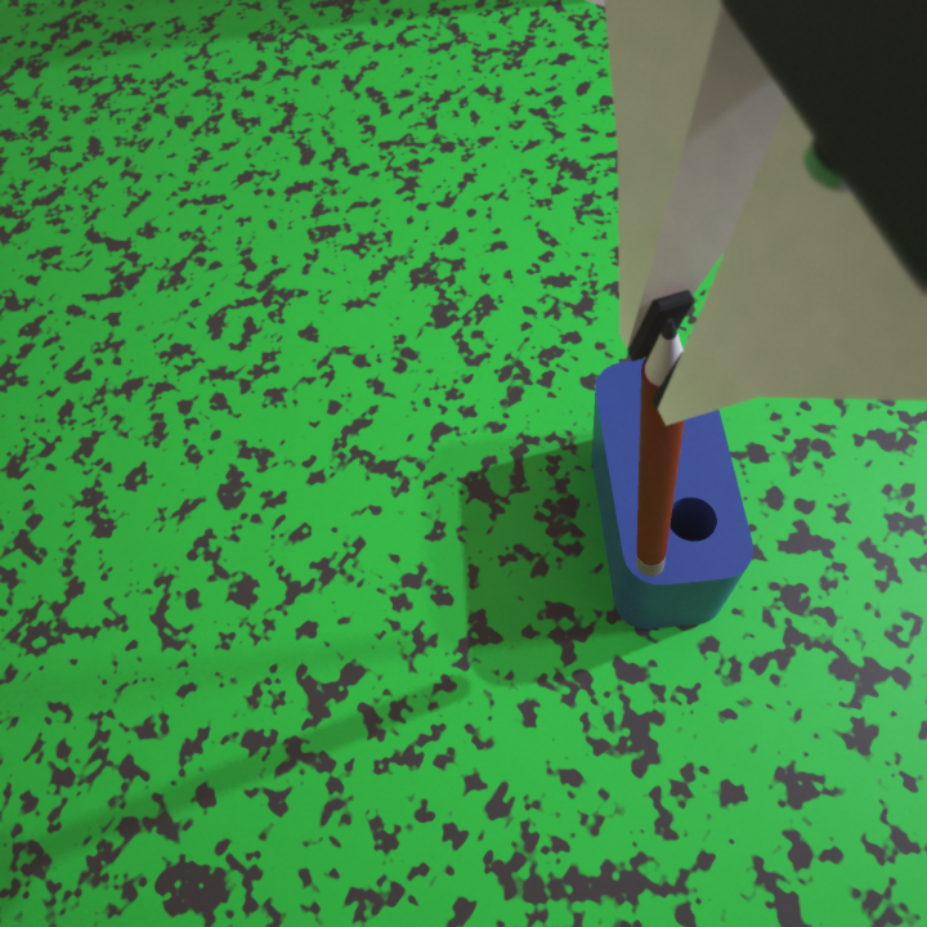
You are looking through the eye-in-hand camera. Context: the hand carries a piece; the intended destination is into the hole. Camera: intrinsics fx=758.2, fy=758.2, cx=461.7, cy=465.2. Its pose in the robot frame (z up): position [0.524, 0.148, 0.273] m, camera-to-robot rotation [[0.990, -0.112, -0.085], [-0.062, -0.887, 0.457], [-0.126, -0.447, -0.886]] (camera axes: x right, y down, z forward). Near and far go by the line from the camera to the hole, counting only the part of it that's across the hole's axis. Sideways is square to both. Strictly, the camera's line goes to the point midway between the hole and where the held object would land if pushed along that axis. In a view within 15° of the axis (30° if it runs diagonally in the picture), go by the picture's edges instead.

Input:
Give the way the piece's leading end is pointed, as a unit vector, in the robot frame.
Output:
[0.07, 0.03, -1.00]

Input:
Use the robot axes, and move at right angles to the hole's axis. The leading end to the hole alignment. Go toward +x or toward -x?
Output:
+x

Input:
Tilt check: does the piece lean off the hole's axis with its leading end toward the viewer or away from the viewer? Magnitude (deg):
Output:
away, 3°

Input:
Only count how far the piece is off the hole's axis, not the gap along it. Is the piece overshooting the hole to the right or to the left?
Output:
left

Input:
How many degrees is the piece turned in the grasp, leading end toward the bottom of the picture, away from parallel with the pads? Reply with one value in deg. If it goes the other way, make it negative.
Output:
+7

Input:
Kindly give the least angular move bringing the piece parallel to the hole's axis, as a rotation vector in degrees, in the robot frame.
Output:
[-1, 4, 0]

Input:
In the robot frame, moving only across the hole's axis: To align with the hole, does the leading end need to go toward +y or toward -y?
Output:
+y

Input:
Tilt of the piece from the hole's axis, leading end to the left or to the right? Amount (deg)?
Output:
right, 3°

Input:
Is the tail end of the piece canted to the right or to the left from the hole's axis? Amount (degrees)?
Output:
left, 3°

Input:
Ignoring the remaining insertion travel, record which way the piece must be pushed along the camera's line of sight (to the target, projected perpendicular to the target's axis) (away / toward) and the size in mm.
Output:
Away, 21.6 mm

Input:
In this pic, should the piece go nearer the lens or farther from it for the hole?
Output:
Farther

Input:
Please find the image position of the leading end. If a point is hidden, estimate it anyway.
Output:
(650, 564)

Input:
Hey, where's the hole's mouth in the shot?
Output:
(692, 519)

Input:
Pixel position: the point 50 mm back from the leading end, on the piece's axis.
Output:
(655, 499)

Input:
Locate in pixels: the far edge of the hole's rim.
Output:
(698, 498)

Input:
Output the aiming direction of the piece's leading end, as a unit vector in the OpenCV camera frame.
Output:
[0.20, 0.41, 0.89]

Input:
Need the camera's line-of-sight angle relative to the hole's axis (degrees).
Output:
24°

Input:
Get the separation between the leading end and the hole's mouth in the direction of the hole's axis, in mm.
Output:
8.6 mm

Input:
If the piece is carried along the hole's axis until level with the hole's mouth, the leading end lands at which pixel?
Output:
(647, 574)
